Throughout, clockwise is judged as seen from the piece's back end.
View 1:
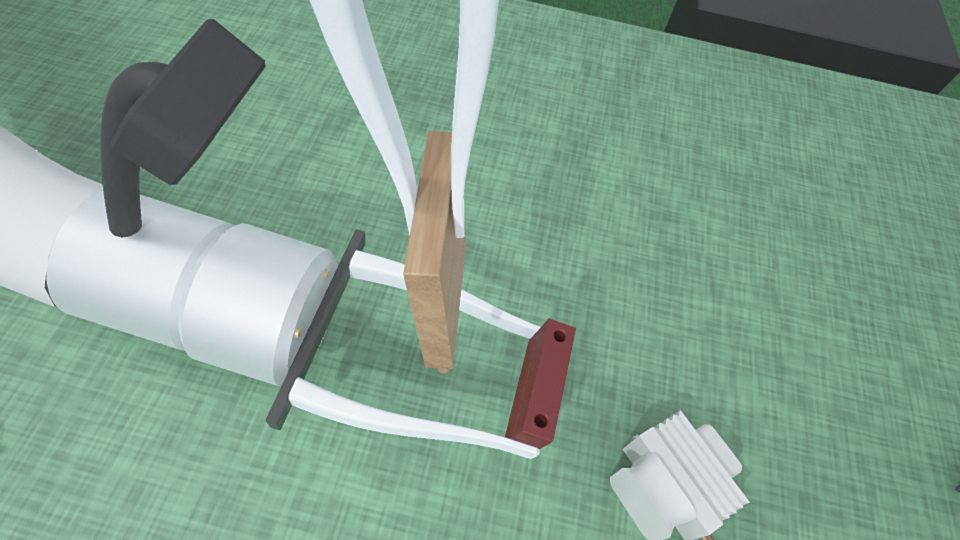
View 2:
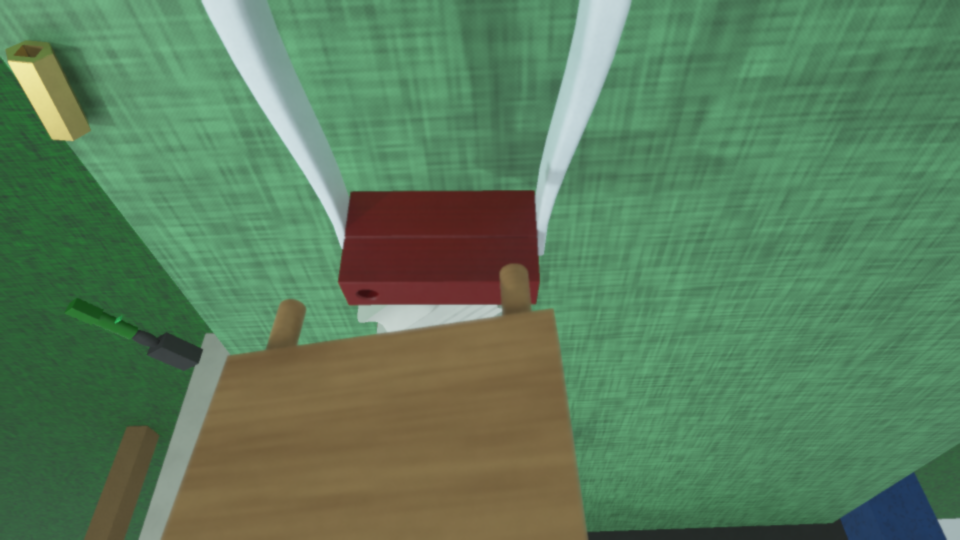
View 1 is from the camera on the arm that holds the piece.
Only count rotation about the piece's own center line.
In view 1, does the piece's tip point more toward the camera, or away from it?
Away
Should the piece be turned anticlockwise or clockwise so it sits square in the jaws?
Anticlockwise
